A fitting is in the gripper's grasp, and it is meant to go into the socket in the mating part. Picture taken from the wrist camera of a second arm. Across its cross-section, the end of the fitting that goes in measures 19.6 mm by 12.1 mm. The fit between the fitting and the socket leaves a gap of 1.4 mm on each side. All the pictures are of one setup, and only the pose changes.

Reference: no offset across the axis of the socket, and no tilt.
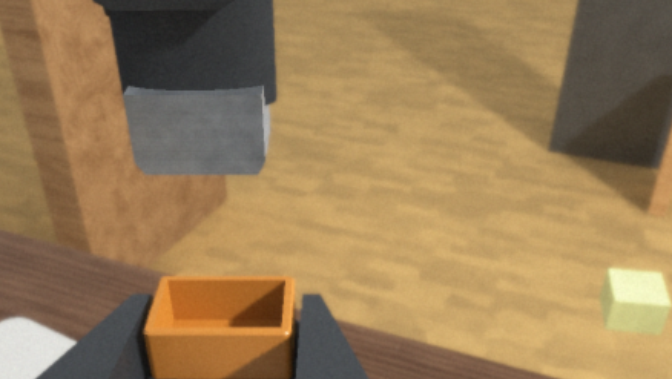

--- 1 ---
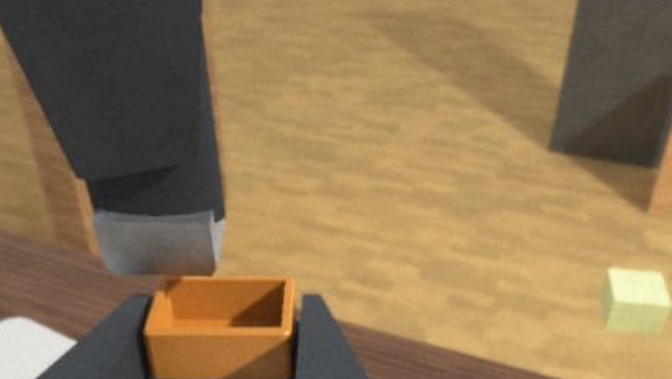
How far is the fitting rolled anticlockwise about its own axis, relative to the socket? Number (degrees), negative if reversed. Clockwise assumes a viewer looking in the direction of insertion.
-1
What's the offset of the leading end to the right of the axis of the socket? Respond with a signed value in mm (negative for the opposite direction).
-8.4
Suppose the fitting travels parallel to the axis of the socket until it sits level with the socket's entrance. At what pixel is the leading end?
x=173, y=283

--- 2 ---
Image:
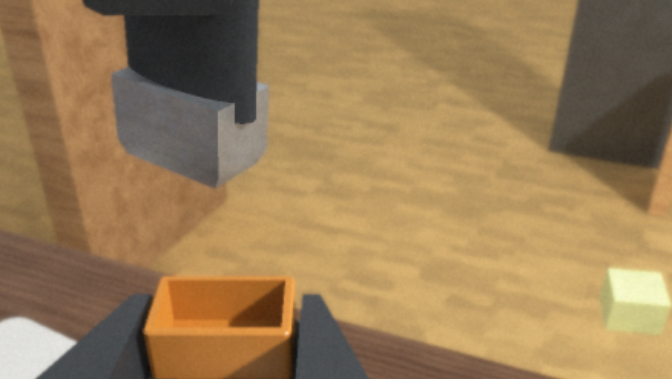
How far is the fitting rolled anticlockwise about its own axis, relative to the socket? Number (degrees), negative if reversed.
-31
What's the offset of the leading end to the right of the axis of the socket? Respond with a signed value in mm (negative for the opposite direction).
-2.1
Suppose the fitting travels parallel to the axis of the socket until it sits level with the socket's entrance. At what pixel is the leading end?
x=209, y=302

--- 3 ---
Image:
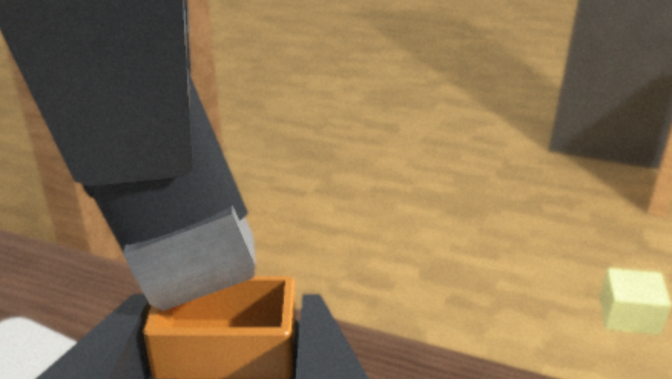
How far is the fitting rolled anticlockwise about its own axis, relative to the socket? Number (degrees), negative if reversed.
8
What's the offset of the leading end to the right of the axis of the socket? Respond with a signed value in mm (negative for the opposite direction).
-1.9
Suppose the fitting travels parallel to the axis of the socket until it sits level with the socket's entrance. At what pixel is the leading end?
x=210, y=295

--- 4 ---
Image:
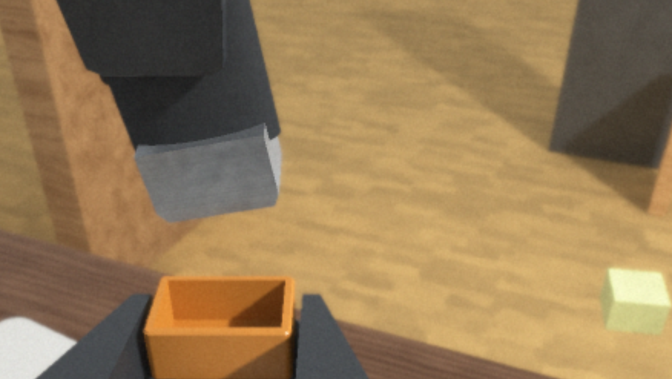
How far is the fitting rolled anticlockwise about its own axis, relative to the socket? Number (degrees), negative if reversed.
0
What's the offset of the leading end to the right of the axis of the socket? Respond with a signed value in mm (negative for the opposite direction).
2.3
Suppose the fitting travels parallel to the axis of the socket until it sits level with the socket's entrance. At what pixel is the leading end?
x=234, y=302

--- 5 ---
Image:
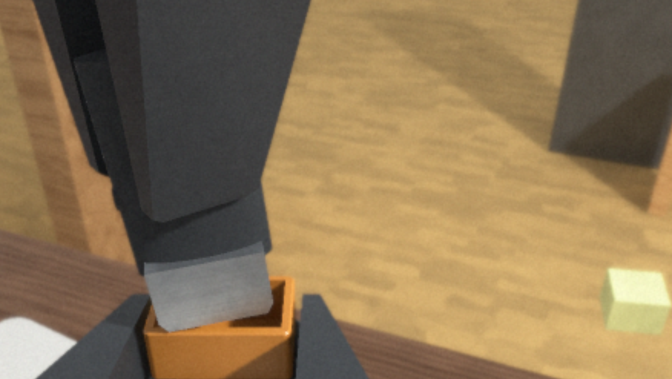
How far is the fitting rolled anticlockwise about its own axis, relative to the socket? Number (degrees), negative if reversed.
11
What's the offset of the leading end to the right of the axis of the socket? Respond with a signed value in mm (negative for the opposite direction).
-1.0
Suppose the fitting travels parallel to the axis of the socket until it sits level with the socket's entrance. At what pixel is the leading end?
x=217, y=310

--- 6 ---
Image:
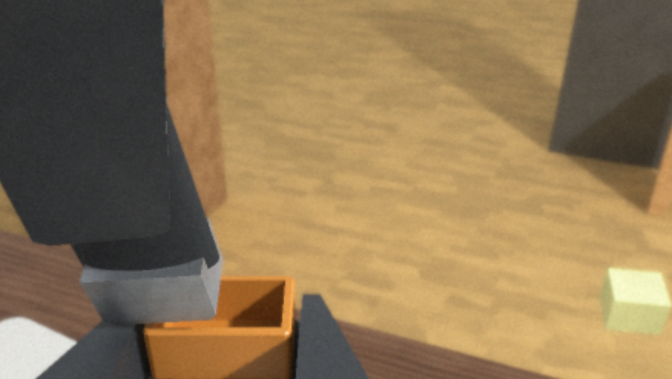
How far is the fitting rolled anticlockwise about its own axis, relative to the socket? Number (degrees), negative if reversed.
-2
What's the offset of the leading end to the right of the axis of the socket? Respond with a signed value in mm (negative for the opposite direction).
-9.3
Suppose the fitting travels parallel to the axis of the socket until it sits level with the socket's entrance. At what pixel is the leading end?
x=170, y=313

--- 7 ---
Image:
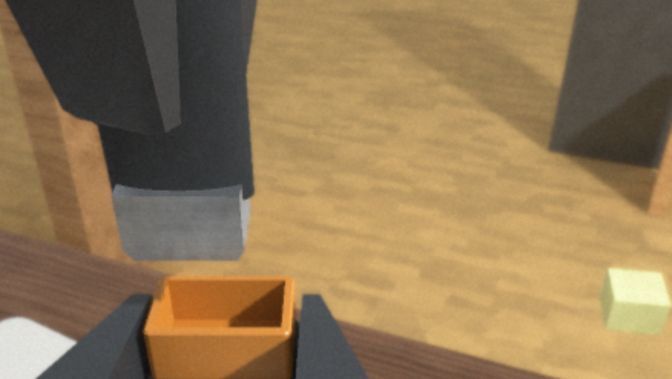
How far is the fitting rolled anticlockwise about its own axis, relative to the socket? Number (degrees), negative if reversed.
0
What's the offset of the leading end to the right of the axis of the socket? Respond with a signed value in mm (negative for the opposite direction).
-4.2
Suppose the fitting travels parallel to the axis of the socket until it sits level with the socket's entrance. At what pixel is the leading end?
x=198, y=304
